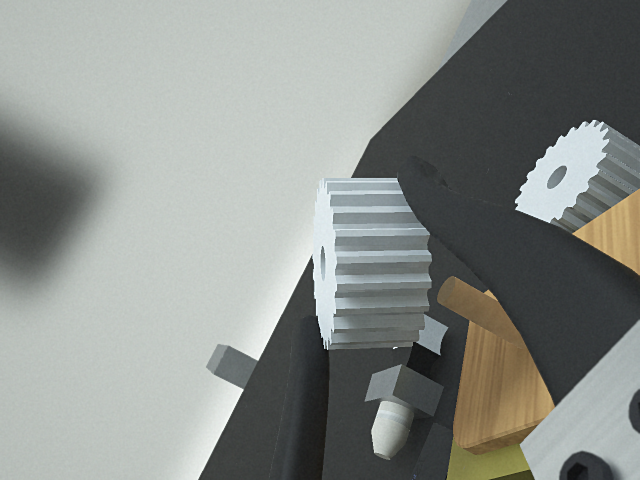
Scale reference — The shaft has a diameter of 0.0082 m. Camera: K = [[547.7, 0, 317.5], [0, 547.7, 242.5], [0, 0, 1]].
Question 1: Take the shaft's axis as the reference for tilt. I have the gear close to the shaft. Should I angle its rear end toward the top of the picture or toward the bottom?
Top
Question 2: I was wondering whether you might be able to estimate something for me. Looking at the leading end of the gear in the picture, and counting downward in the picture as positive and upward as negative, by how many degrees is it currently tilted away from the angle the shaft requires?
-29.7°
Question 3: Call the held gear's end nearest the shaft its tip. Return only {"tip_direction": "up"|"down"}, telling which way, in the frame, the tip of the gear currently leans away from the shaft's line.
{"tip_direction": "up"}
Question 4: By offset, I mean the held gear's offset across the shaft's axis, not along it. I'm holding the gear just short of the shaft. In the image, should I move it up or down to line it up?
down
